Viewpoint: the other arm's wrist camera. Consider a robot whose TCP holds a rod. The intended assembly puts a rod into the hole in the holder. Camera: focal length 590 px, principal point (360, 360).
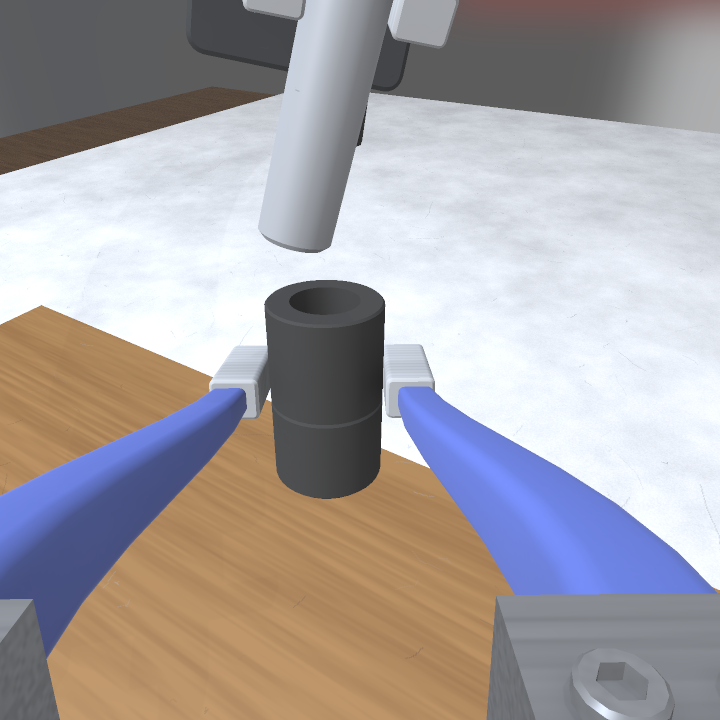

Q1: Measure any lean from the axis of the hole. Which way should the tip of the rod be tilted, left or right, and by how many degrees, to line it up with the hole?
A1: Right, 14.8 degrees
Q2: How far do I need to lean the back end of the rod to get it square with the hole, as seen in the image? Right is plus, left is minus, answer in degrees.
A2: -14.8°
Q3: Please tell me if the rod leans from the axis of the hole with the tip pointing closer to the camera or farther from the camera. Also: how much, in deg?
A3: 0.0°
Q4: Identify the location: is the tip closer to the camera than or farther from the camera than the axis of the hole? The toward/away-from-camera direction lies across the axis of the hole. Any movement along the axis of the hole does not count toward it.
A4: closer
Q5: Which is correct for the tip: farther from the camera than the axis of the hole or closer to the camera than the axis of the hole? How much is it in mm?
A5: 1.1 mm closer
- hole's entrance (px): (325, 300)
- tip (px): (293, 241)
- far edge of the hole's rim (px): (323, 287)
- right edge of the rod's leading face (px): (324, 248)
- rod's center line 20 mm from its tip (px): (322, 111)
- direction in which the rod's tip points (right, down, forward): [-0.26, 0.86, 0.44]
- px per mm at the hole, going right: 5.8
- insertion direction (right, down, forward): [-0.01, 0.88, 0.47]
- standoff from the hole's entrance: 10.9 mm
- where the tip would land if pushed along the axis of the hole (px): (296, 303)
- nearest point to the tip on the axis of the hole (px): (323, 238)
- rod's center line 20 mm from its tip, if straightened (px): (287, 106)
